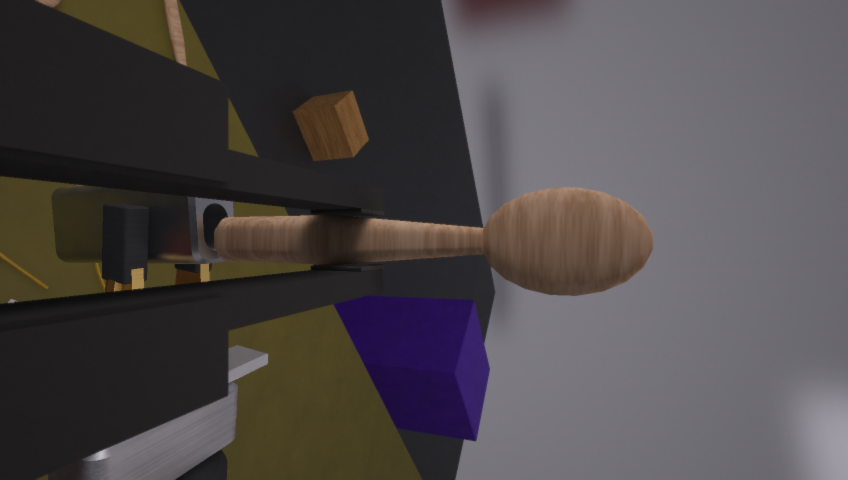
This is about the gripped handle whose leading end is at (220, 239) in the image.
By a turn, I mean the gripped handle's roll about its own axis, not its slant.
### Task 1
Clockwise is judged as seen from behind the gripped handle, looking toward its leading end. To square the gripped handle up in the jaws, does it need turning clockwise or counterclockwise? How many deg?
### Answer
1 deg clockwise
